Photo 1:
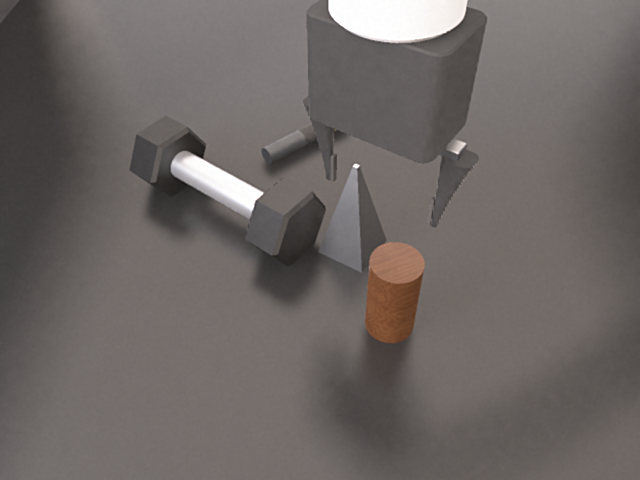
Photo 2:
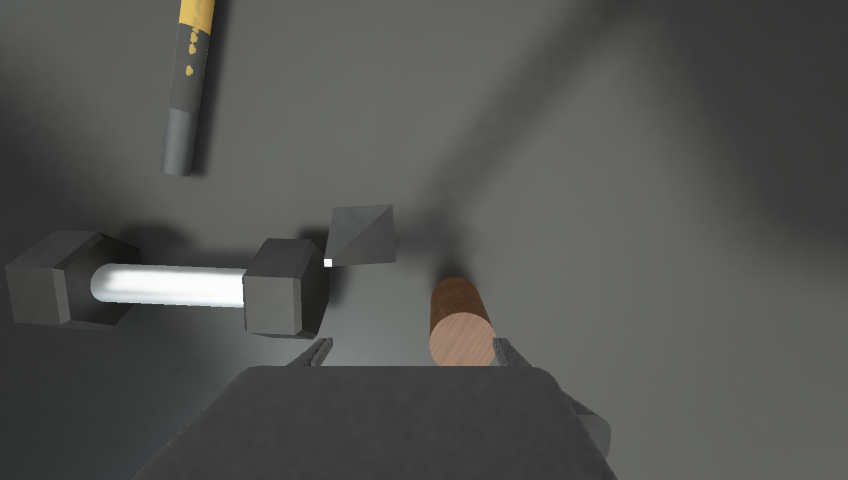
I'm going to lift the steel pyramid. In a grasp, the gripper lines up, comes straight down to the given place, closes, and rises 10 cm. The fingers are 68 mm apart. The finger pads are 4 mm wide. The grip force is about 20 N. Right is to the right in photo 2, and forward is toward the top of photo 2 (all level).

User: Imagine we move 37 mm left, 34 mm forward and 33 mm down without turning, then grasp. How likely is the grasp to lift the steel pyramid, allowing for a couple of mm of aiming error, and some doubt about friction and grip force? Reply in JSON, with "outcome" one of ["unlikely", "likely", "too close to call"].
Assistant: {"outcome": "likely"}

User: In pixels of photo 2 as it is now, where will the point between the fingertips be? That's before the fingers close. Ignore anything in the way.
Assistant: (342, 248)

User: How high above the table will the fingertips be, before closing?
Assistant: 62 mm

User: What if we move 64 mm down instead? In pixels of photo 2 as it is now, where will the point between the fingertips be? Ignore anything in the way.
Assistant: (418, 293)
